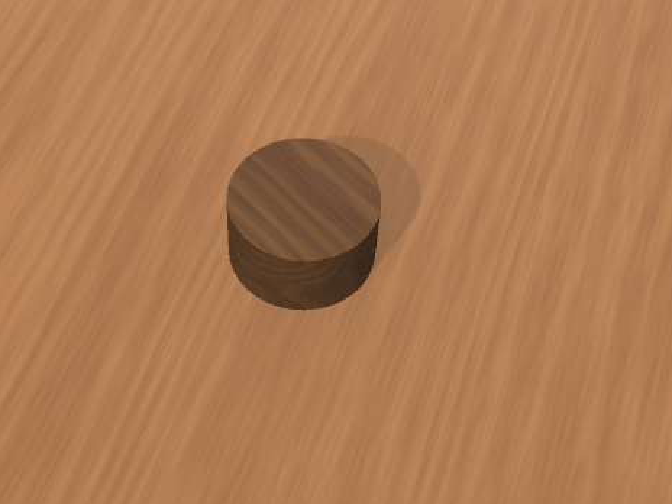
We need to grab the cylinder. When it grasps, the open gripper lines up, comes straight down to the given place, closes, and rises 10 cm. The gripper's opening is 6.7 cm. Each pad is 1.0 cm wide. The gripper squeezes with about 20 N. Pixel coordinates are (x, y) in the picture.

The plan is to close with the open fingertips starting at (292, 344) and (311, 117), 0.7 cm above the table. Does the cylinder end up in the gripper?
Yes
